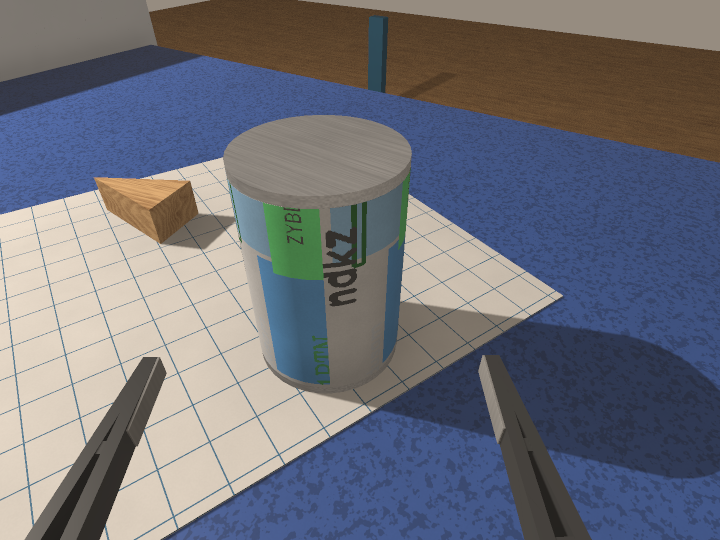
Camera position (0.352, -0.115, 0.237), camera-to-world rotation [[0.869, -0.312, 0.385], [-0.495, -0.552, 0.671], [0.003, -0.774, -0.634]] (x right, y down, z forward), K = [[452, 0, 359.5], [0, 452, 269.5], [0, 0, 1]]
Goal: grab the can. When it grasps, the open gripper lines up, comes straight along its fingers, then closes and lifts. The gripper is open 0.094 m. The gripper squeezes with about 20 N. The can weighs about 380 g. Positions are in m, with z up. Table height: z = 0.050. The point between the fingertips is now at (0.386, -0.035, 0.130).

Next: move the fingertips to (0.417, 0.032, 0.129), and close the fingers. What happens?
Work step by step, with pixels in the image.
Open fingertips: (209, 229) and (430, 228)
Their height above the table: 0.079 m
Way in: clear.
The fingers overlap it by 0.027 m from their tips.
Width at the pads: 0.070 m
Once gripped, the pads press on it about 15° from head-on.
Weight: about 380 g
Center of mass: (324, 258)
The pads can hold that.
Answer: It's held firmly, and lifts cleanly.

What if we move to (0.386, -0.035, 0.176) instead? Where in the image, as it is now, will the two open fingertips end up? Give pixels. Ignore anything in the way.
(109, 237) and (514, 235)

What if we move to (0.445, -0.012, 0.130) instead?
(313, 262) and (559, 261)

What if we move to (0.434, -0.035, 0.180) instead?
(301, 173) and (650, 172)
